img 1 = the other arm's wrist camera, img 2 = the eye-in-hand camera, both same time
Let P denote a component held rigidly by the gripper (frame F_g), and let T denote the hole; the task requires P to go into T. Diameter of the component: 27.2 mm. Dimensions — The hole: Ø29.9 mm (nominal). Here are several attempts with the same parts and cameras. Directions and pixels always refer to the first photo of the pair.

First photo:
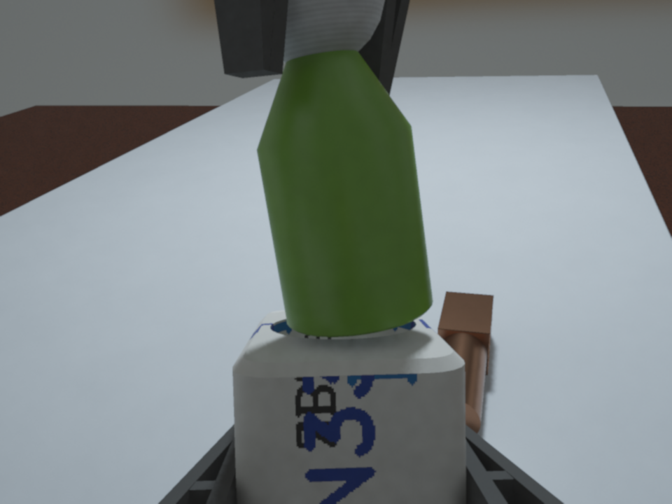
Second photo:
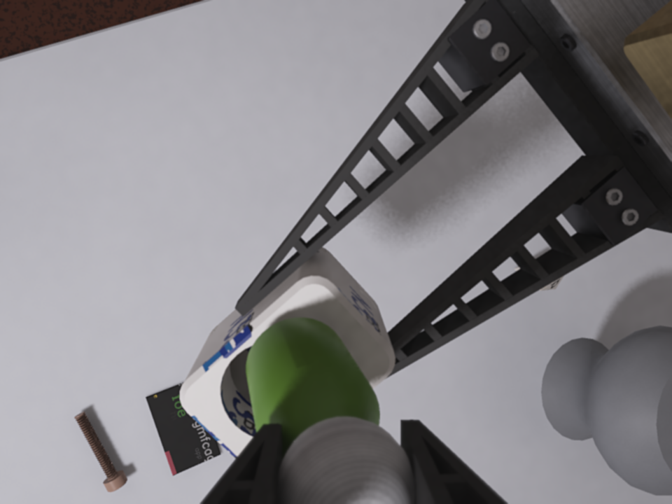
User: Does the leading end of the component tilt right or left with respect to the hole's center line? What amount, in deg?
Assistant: right, 7°
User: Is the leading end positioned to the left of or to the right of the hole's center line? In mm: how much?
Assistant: right, 3 mm
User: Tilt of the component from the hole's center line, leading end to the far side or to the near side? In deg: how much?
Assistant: far side, 8°

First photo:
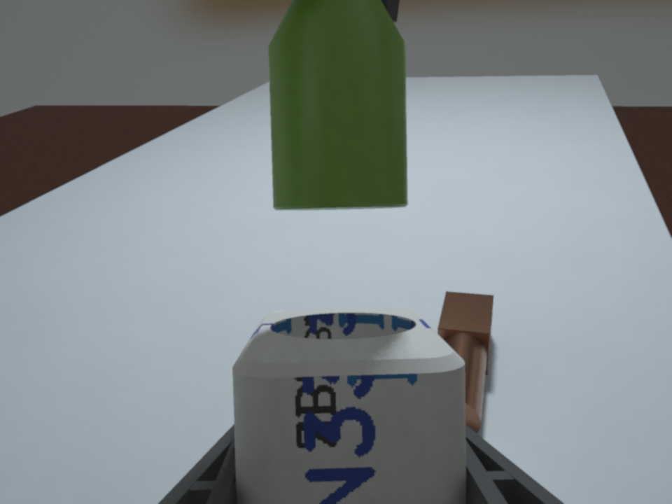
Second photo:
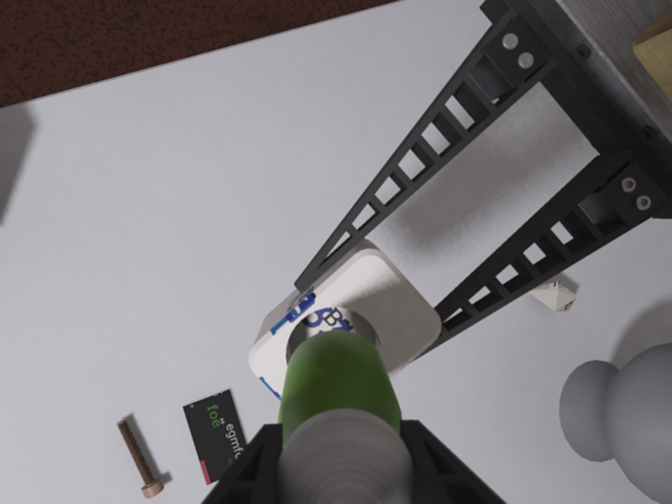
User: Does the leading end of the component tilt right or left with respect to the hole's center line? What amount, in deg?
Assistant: 0°
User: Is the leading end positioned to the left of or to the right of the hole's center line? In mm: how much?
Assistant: 0 mm
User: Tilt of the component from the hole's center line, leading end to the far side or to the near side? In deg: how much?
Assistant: 0°

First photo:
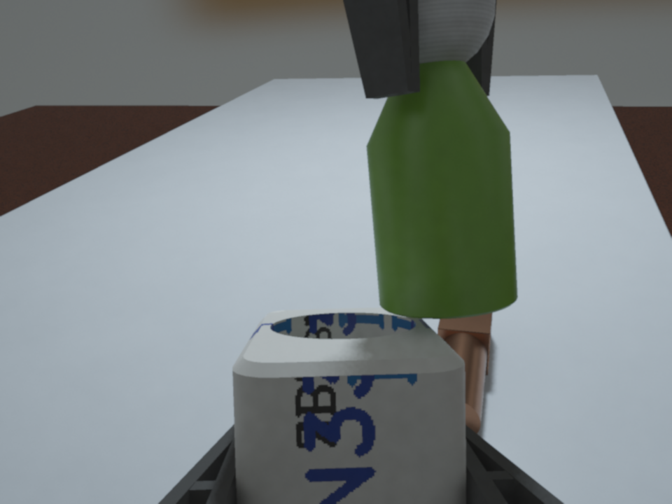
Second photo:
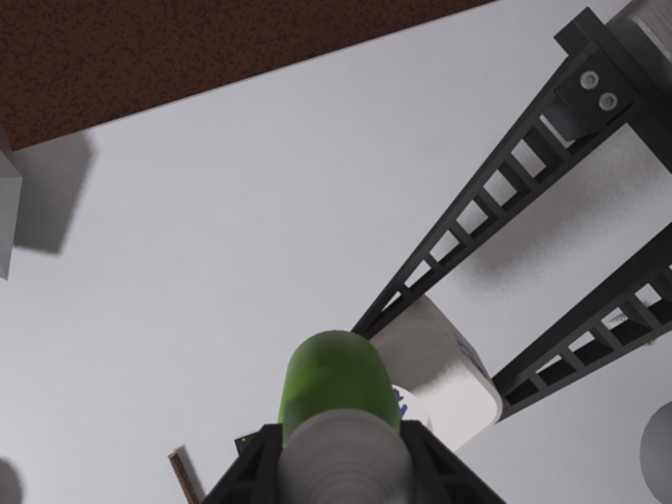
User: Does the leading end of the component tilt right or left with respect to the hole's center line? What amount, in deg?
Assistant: right, 3°
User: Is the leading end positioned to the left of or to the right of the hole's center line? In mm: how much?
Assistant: right, 21 mm
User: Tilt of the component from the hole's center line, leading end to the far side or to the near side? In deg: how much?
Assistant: far side, 6°

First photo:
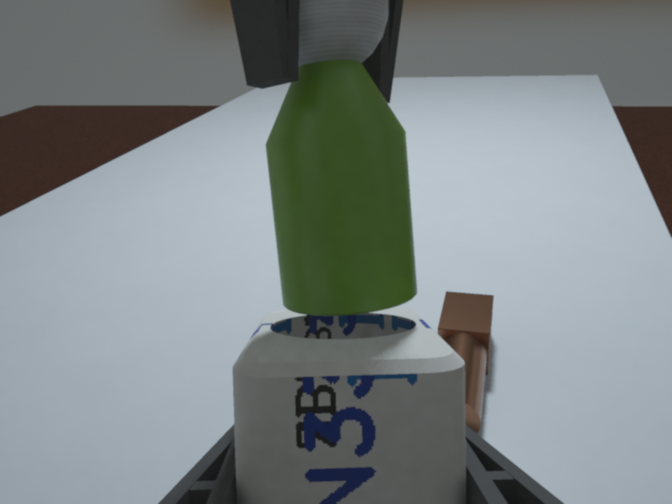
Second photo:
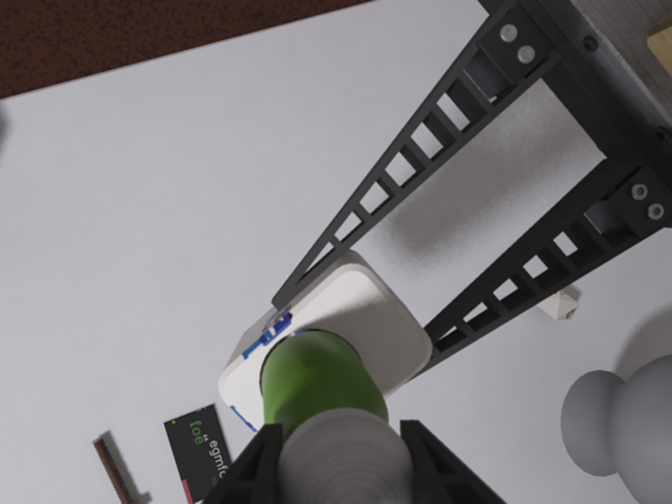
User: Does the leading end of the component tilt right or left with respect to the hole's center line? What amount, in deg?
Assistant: right, 4°
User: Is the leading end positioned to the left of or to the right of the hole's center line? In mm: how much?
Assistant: right, 2 mm
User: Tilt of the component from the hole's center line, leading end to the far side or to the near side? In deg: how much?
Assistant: far side, 5°
